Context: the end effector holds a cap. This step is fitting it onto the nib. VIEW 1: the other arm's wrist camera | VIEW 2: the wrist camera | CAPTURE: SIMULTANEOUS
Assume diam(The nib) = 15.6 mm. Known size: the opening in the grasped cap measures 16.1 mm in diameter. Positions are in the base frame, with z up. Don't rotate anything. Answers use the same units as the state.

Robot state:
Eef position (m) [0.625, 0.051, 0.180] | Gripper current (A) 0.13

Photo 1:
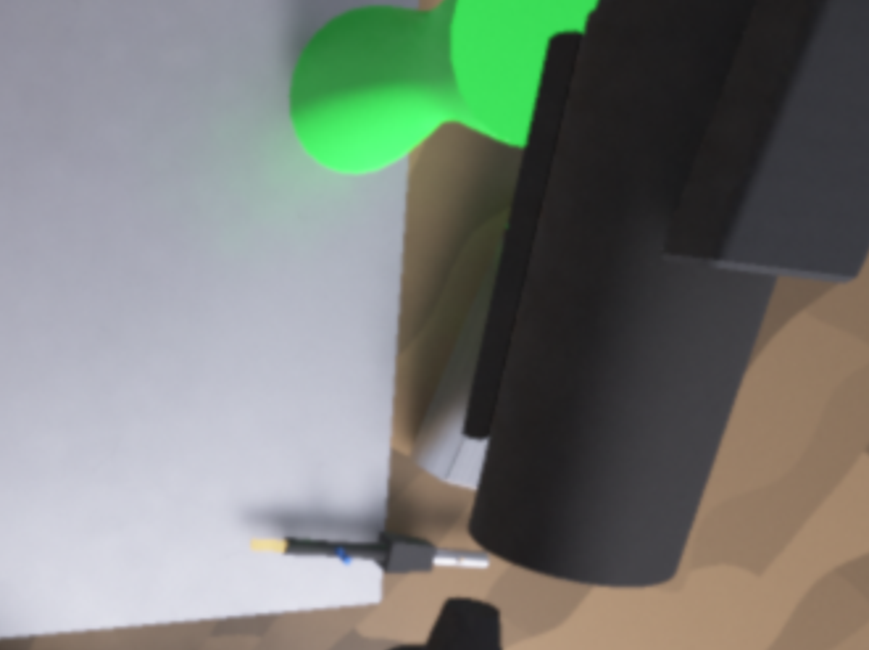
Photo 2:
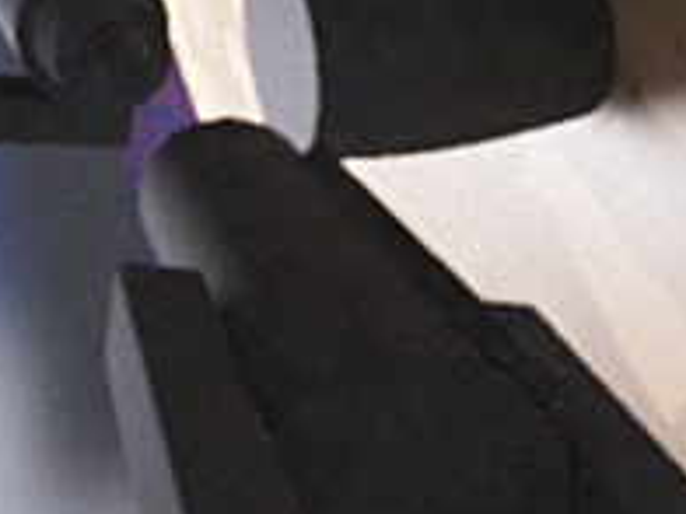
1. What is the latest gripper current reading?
0.13 A
